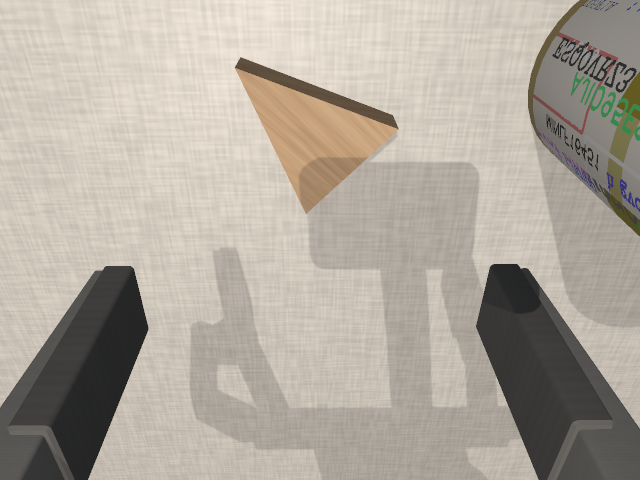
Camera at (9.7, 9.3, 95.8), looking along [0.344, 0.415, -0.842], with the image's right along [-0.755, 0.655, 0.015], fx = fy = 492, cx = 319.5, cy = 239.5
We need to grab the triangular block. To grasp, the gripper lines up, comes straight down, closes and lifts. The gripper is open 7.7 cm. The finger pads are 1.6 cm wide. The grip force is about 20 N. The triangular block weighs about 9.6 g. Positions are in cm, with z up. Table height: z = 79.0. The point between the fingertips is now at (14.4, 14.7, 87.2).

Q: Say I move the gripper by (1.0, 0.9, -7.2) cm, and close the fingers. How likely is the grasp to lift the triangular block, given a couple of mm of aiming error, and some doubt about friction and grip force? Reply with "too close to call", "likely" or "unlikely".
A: too close to call

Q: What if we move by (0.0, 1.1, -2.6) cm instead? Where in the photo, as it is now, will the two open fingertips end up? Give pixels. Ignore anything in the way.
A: (202, 262) and (475, 260)
